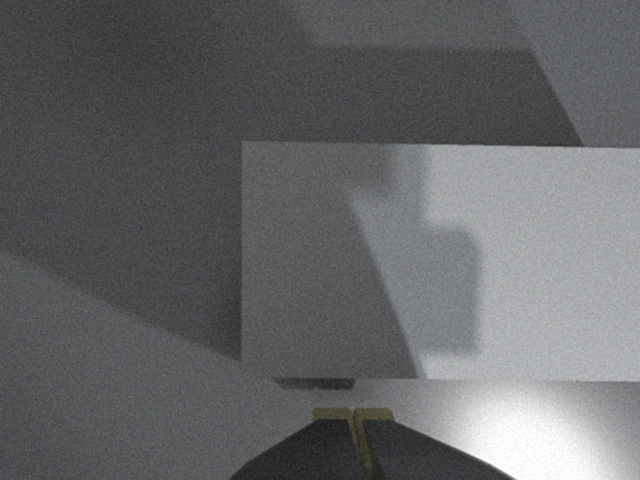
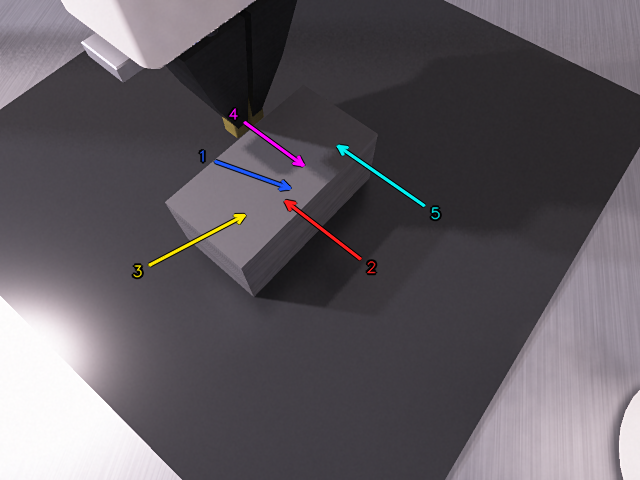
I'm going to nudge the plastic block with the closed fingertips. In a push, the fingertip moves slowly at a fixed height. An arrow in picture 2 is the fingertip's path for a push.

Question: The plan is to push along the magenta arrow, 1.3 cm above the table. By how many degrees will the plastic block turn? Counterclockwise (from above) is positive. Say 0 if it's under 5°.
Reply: -16
